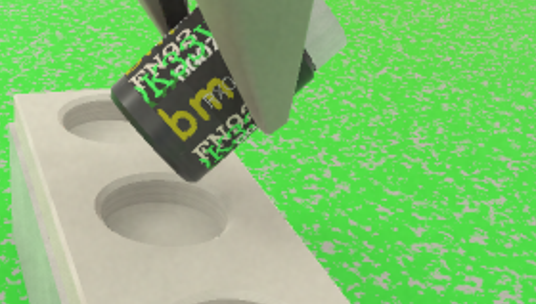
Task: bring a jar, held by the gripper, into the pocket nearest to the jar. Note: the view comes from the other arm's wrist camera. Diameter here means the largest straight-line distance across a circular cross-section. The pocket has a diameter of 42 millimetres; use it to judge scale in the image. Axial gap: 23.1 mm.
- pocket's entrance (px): (165, 206)
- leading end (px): (149, 139)
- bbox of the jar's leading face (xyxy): [110, 96, 187, 181]
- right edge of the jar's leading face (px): (188, 181)
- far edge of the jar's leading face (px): (140, 124)
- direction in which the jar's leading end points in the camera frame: [-0.74, 0.66, 0.12]
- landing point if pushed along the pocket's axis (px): (145, 202)
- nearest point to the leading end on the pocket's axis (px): (170, 143)
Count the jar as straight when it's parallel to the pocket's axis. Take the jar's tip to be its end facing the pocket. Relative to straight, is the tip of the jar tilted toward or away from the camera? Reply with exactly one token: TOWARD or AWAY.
TOWARD
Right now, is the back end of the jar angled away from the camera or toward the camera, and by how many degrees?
Away from the camera, 22.0 degrees
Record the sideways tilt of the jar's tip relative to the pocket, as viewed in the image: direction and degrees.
Left, 43.4°
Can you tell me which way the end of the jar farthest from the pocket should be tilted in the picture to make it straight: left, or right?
Left
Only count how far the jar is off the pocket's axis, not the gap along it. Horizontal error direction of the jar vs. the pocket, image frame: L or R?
L
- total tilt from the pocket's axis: 47.7°
